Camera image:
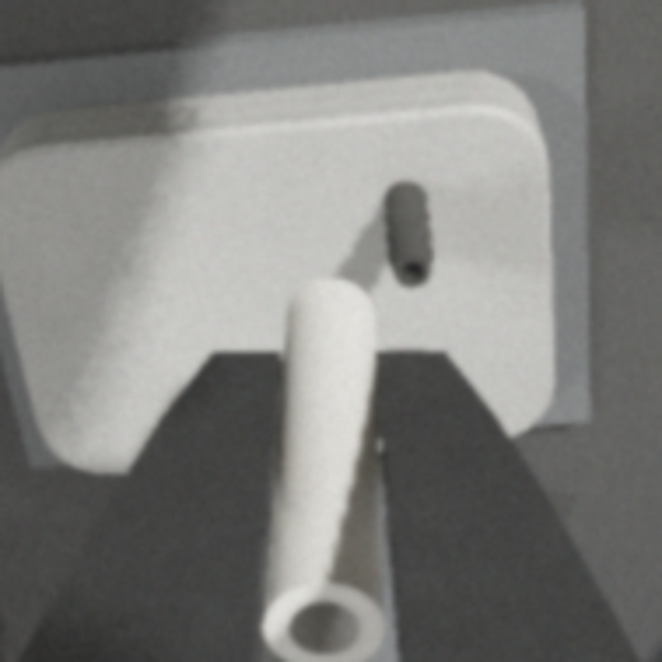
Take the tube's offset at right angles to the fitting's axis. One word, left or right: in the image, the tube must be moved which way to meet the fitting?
right
